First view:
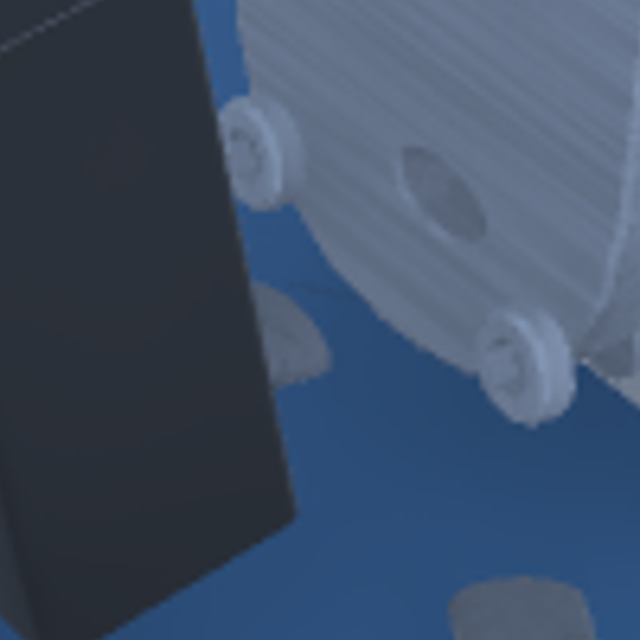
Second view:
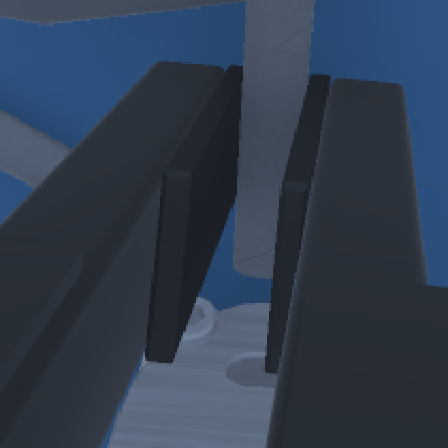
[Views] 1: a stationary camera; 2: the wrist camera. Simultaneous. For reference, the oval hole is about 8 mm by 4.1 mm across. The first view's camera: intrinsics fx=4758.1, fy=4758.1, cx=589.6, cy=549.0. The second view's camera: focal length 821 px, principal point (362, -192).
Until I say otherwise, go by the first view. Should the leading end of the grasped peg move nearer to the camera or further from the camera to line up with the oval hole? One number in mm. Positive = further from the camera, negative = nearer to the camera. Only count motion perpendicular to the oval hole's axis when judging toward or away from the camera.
-2.3

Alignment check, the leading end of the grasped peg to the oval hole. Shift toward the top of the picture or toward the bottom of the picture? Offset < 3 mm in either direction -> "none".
Up

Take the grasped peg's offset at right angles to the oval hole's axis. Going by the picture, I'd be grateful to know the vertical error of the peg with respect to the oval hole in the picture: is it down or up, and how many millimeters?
Down, 4.4 mm
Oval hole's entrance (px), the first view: (439, 197)
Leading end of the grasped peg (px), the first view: (290, 329)
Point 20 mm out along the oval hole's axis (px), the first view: (133, 292)
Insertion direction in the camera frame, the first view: [0.78, -0.29, 0.55]
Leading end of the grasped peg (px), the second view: (262, 266)
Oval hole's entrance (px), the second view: (260, 370)
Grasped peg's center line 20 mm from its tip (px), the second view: (272, 123)
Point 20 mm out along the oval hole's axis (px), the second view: (269, 229)
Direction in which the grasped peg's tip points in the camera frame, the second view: [-0.08, 0.97, 0.24]
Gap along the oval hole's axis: 10.2 mm
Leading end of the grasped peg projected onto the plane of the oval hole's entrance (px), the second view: (258, 334)
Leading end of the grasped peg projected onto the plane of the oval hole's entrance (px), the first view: (441, 280)
